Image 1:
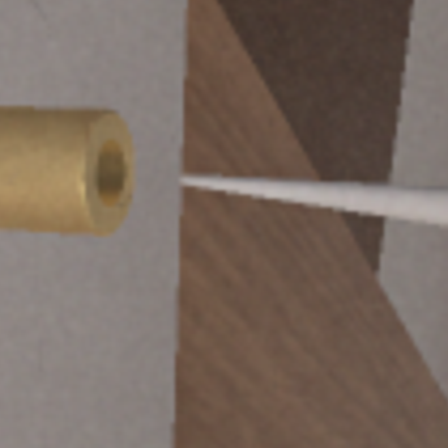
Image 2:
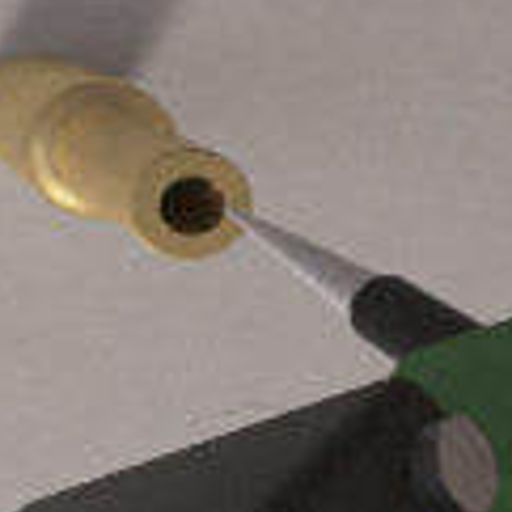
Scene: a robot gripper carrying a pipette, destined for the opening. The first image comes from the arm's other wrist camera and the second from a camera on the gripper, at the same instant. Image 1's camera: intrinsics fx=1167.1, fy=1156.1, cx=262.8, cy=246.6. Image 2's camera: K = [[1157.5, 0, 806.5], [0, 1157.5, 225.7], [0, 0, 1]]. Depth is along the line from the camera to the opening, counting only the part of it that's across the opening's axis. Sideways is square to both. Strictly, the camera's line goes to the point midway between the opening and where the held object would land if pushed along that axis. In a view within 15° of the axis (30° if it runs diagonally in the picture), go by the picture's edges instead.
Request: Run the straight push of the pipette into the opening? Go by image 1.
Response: No. Tilt the pipette's back end 3° up in the image, pivoting on its tip. Shift the pipette 2.1 mm closer to the camera. Then guide it straight in.
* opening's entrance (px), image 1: [111, 173]
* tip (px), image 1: [182, 179]
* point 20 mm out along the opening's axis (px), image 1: [275, 180]
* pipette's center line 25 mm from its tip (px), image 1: [393, 200]
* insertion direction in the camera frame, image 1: [-0.95, -0.06, 0.29]
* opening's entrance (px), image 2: [193, 205]
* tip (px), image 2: [227, 208]
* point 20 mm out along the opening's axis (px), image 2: [241, 236]
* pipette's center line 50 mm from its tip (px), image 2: [403, 321]
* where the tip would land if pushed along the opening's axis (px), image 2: [208, 197]
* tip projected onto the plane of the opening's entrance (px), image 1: [118, 176]
